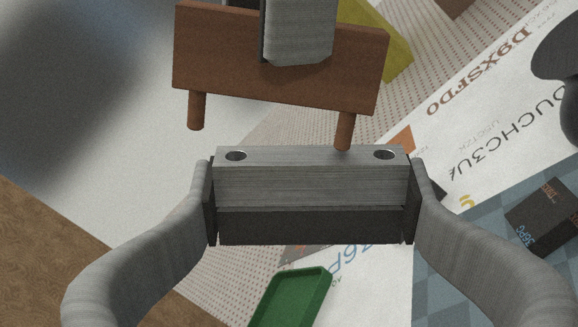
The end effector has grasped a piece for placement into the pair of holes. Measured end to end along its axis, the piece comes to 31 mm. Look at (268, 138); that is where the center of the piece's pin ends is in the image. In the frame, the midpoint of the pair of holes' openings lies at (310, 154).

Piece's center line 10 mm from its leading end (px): (273, 102)
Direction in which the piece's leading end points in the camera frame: [-0.14, 0.91, 0.40]
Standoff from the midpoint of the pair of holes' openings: 3.4 mm
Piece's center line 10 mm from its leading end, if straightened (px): (267, 103)
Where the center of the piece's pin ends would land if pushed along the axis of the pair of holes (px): (268, 150)

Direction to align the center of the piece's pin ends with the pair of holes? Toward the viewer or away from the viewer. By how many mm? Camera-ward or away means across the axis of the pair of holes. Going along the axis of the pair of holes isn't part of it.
Toward, 2.8 mm

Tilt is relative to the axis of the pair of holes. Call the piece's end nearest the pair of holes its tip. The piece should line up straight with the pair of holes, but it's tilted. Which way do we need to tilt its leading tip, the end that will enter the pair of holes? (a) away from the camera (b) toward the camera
a

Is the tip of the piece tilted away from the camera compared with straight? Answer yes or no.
no

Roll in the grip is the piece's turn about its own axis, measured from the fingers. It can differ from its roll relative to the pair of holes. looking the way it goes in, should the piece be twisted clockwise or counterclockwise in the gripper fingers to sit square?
counterclockwise

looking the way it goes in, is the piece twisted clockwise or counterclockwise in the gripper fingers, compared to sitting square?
clockwise

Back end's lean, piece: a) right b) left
a

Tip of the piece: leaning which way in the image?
Left

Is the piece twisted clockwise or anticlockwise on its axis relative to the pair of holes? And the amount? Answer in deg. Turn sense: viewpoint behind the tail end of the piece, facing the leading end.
Clockwise, 2°

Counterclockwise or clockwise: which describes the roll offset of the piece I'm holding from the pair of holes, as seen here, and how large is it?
Clockwise, 2°.
